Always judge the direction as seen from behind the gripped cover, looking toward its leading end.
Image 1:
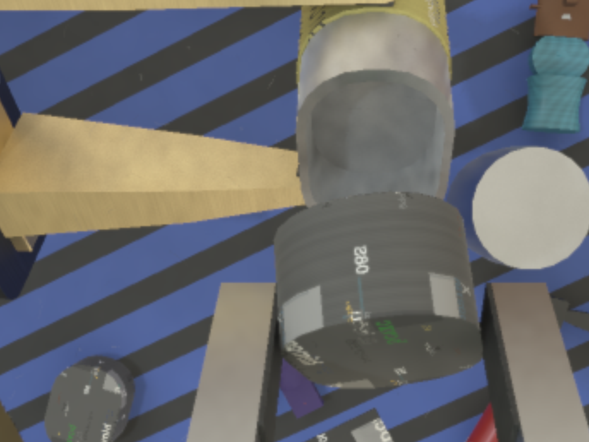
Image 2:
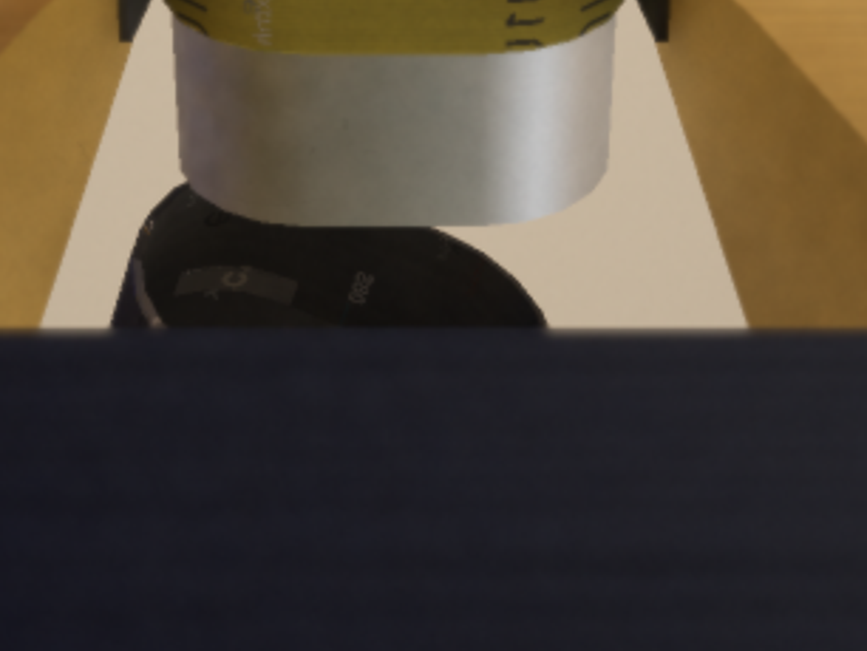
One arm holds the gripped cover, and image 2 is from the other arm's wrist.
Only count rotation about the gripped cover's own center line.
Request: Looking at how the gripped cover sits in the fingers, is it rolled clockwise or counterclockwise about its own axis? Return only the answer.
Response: counterclockwise

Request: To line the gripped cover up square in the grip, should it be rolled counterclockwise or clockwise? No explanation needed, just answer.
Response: clockwise

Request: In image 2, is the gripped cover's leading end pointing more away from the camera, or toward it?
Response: toward
